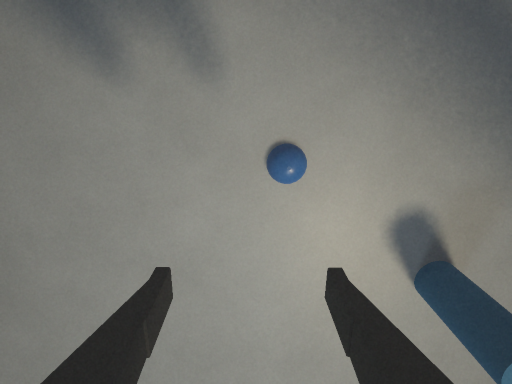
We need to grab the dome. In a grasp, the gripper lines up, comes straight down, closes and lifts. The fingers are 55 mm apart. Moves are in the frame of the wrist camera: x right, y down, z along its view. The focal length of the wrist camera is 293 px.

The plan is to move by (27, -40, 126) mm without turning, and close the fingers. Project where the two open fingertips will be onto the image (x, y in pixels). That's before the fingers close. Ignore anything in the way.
(251, 182) and (321, 183)

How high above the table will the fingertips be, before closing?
8 mm

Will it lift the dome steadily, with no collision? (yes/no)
no
